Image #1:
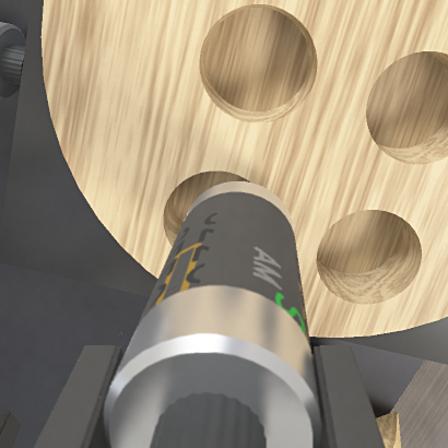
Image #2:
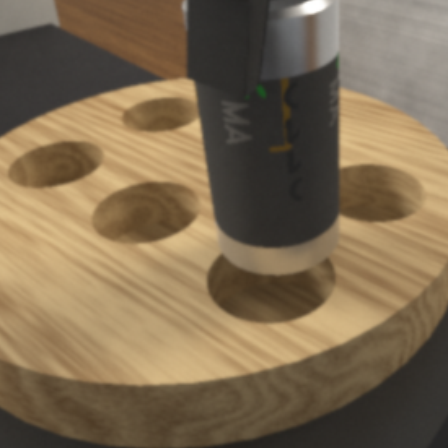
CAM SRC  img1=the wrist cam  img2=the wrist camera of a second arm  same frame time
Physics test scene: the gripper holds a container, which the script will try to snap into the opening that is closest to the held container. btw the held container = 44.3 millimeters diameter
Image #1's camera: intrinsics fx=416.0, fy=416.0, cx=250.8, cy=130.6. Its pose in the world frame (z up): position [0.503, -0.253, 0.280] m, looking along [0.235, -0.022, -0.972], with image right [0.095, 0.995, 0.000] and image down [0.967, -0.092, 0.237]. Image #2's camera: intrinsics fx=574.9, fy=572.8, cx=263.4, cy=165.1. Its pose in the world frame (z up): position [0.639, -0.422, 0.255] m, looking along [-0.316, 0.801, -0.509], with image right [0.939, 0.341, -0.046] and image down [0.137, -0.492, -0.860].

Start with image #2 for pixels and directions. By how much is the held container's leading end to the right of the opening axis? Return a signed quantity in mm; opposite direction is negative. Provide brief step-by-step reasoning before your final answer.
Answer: Leading end at [278, 236], opening at [270, 275]
Gap along the axis ≈ 10.3 mm
Pushed straight in, it lands at [279, 258]
Its miss has a component of 9.5 px right
Scale that way ≈ 2.72 px/mm
Offset = 9.5 / 2.72 = 3.5 mm
Answer: 3.5

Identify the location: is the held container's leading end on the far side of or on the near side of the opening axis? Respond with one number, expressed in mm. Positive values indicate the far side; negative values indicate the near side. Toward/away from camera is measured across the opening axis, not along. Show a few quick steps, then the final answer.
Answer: Image #2: leading end at [278, 236], opening at [270, 275]
Image #1: leading end at [239, 230], opening at [217, 221]
Let g be the gap along the axis, d the offset away from image #2's camera, and s the offset to the right in image #2
s ≈ 3.5 mm
In image #2 it looks 13.8 mm out along the axis: 0.75 g + 0.66 d - 0.01 s = 13.8
In image #1 it looks 2.1 mm out along the axis: 0.44 g - 0.53 d + 0.72 s = 2.1
Solving: g = 10.3 mm, d = 9.3 mm
Answer: 9.3

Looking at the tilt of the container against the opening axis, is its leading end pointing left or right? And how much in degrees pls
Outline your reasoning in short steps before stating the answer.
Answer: Leading end at [278, 236]
50 mm back along its center line: [269, 115]
If it were straight, that would be at [273, 113]
The difference has a component of 4.4 px left
At about 3.12 px/mm, that's 4.4 / 3.12 = 1.4 mm
Its tail end leans asin(1.4 / 50) = 2° that way, so its leading end points right
Answer: Right, 2°

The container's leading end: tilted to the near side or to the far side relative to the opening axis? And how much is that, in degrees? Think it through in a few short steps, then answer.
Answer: If it were straight, the container would be seen about 52° from end-on
It's seen about 51° from end-on
Its tail end leans 52 - 51 = 1° to the near side, so its leading end points to the far side
Answer: Far side, 1°

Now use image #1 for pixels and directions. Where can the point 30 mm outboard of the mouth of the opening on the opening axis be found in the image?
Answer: [210, 258]

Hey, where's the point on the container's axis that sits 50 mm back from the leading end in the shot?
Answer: [228, 309]

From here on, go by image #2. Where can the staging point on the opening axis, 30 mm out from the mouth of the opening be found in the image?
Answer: [267, 207]

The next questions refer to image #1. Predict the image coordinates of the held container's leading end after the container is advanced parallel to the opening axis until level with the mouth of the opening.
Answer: [239, 219]
